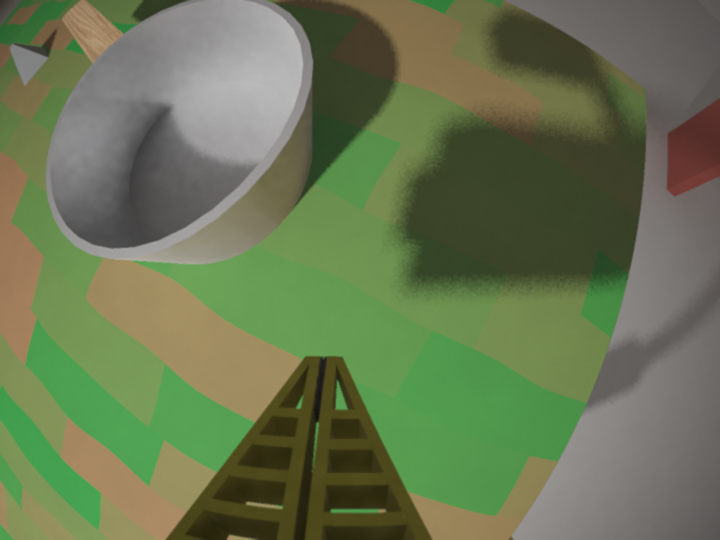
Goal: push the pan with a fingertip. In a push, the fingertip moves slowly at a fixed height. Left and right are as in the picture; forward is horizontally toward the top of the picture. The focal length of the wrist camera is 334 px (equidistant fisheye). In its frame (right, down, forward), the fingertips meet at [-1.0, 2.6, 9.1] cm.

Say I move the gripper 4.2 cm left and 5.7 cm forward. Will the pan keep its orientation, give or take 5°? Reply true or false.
true

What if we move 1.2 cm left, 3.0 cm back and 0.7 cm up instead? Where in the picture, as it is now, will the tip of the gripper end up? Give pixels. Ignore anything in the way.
[280, 467]

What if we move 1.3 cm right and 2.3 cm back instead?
[370, 439]

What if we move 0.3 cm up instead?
[323, 364]

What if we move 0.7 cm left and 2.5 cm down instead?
[312, 352]

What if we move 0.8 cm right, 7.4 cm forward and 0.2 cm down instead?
[354, 126]

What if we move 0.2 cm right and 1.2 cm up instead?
[328, 369]

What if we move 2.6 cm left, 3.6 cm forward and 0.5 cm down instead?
[244, 241]
